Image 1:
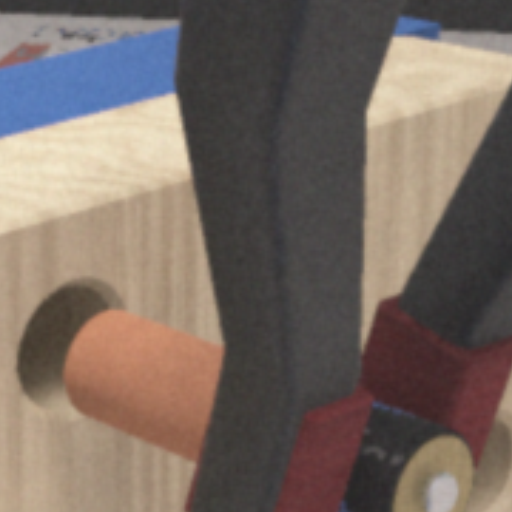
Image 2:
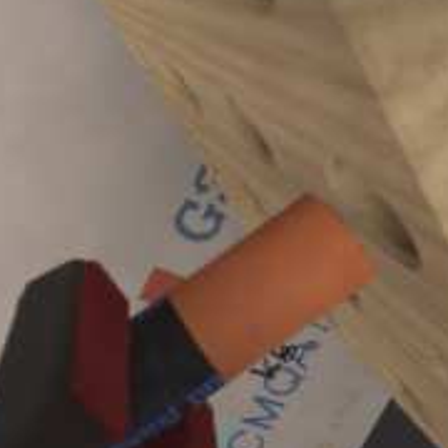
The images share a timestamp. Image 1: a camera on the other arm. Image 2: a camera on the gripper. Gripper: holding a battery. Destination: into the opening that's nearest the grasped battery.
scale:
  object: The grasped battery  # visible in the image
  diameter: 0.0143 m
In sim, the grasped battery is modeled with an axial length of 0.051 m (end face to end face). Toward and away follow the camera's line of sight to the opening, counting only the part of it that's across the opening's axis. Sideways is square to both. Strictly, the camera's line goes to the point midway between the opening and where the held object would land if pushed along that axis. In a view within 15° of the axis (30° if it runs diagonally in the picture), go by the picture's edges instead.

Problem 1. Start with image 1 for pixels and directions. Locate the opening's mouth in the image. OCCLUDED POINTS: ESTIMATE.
[73, 350]
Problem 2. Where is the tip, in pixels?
[103, 363]
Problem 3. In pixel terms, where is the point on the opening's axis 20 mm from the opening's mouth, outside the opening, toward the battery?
[189, 396]
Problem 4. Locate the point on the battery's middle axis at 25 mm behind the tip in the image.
[255, 422]
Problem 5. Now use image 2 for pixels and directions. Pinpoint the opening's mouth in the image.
[367, 211]
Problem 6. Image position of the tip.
[340, 233]
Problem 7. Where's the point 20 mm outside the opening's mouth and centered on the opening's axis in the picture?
[250, 295]
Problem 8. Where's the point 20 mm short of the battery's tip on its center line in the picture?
[223, 317]
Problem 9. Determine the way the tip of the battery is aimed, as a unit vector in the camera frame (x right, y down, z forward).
[0.82, -0.57, 0.03]
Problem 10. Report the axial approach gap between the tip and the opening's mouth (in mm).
4.7
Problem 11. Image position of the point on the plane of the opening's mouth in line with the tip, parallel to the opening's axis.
[367, 213]
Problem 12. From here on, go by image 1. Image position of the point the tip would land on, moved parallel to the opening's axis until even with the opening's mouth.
[77, 352]
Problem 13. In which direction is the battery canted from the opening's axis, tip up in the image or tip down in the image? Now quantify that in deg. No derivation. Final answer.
0°
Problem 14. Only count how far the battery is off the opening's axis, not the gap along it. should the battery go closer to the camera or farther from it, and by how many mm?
closer to the camera, 0.8 mm
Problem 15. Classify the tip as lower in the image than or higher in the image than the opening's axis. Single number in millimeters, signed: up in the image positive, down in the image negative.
0.0
